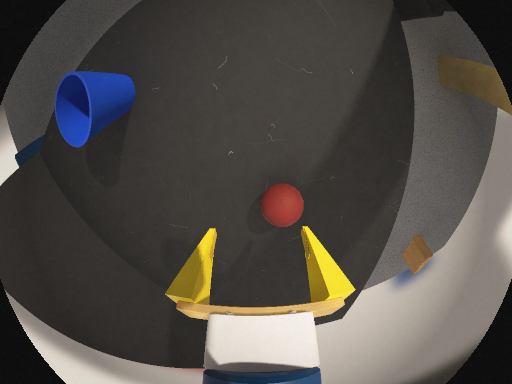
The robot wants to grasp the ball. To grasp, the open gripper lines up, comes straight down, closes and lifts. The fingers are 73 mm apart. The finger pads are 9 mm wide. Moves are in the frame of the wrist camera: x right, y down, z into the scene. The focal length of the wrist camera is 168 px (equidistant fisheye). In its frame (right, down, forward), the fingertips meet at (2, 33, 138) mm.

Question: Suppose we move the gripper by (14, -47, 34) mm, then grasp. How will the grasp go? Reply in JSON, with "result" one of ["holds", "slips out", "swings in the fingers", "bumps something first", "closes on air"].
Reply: {"result": "closes on air"}
